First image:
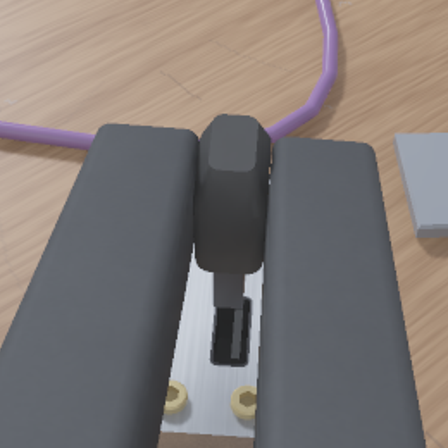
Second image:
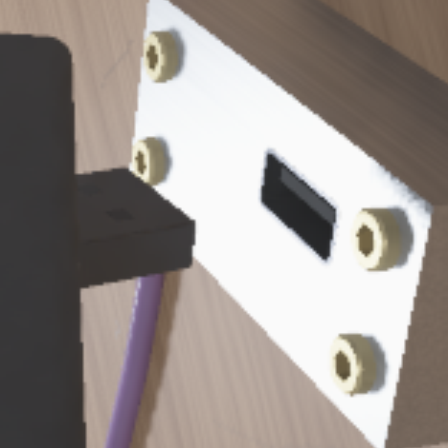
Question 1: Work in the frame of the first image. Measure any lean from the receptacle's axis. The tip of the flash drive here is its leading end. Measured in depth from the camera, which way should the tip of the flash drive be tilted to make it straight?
Toward the camera
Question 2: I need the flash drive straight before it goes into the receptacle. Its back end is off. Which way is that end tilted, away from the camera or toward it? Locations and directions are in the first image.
Toward the camera.
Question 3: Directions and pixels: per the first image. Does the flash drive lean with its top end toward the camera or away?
toward
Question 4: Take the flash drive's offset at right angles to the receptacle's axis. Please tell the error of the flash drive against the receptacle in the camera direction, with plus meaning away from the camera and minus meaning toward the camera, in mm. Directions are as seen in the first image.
+2 mm
